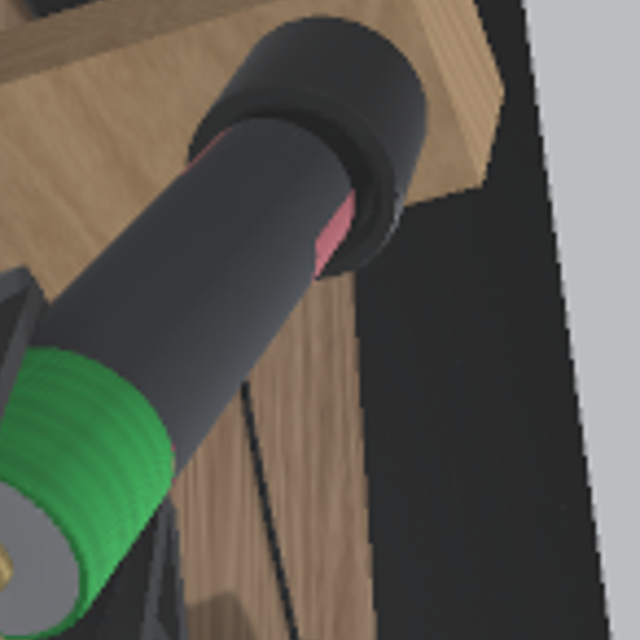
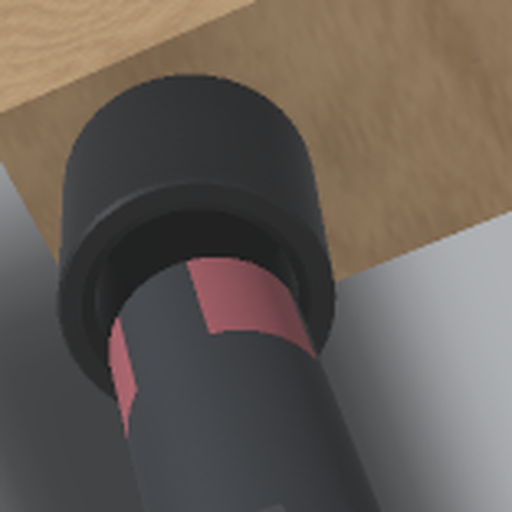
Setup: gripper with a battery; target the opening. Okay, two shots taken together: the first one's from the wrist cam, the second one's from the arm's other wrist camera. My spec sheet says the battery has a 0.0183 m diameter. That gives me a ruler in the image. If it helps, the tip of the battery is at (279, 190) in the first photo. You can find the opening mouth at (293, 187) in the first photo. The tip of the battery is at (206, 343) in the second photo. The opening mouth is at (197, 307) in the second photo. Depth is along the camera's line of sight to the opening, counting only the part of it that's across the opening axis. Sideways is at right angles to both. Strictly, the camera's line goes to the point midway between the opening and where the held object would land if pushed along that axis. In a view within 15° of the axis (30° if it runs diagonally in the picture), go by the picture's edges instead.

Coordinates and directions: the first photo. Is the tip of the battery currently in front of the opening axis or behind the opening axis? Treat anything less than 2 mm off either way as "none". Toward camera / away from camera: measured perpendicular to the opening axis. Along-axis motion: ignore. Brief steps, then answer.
The first photo: leading end at (279, 190), opening at (293, 187)
The second photo: leading end at (206, 343), opening at (197, 307)
Let g be the gap along the axis, d the offset away from the first photo's camera, and s the offset to the right in the first photo
s ≈ -1.3 mm
In the first photo it looks 1.0 mm out along the axis: 0.49 g + 0.87 d + 0.01 s = 1.0
In the second photo it looks 3.3 mm out along the axis: 0.5 g - 0.78 d - 0.39 s = 3.3
Solving: g = 3.9 mm, d = -1.1 mm
=> none
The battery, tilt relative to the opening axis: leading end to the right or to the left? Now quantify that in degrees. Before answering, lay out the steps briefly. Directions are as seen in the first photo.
Leading end at (279, 190)
50 mm back along its center line: (71, 439)
If it were straight, that would be at (142, 452)
The difference has a component of 69.4 px to the left
At about 12.16 px/mm, that's 69.4 / 12.16 = 5.7 mm
Its rear end leans asin(5.7 / 50) = 7° that way, so its leading end points to the right
=> 7° right
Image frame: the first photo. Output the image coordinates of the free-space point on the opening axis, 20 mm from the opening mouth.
(251, 270)
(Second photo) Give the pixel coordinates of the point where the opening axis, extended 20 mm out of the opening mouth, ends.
(205, 425)
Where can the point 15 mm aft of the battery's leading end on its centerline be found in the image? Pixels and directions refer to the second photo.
(235, 433)
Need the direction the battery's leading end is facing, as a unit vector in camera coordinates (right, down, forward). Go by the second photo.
[-0.17, -0.59, 0.79]
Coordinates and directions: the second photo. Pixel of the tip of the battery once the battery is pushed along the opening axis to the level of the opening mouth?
(205, 321)
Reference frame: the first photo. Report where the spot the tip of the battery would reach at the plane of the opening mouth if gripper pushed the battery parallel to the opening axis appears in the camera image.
(286, 175)
